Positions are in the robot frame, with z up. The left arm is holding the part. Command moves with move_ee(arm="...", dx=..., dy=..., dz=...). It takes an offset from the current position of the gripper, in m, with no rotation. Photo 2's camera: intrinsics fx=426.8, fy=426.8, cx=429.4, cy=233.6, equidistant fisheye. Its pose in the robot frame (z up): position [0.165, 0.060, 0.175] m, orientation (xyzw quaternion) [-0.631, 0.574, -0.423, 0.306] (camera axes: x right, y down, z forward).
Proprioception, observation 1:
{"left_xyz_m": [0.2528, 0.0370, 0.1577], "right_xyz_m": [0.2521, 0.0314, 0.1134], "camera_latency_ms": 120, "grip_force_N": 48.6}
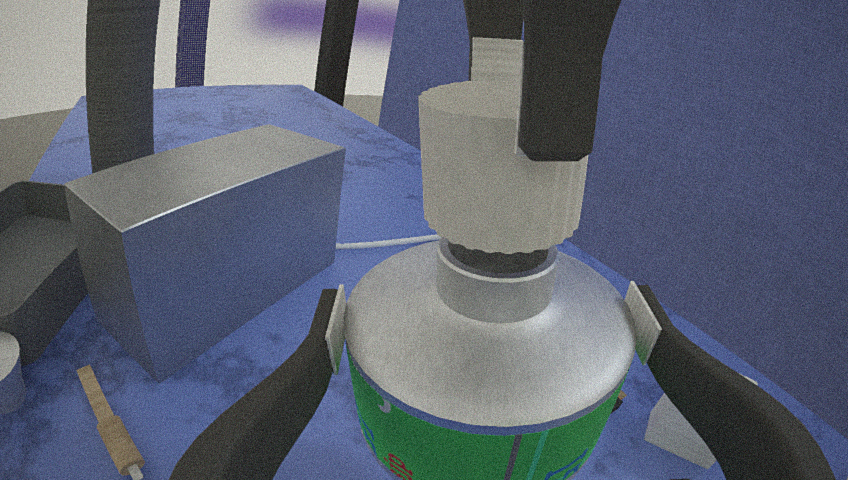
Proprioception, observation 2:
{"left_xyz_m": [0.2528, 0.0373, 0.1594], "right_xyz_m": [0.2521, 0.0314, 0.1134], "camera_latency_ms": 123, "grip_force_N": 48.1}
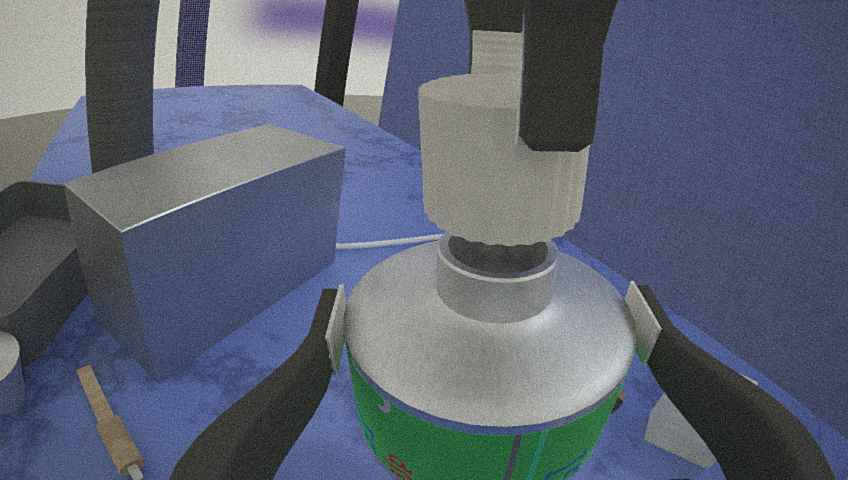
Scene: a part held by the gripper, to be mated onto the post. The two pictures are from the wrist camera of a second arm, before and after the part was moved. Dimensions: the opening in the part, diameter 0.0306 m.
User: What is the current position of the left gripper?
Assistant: [0.2528, 0.0373, 0.1594]
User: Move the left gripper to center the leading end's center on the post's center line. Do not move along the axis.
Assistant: move_ee(arm="left", dx=-0.0033, dy=0.0007, dz=-0.0001)
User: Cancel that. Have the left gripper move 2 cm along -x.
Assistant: move_ee(arm="left", dx=-0.0200, dy=0.0000, dz=0.0000)
